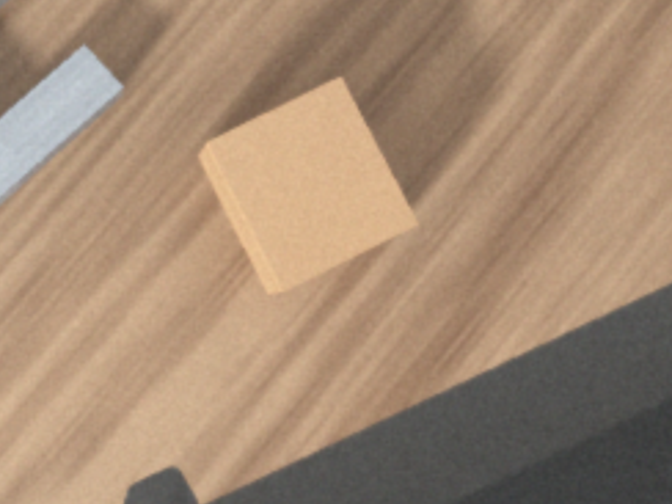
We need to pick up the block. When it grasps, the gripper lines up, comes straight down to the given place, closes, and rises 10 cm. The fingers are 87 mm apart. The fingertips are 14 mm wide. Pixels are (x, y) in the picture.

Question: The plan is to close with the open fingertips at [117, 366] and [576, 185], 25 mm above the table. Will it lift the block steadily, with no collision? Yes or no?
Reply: No
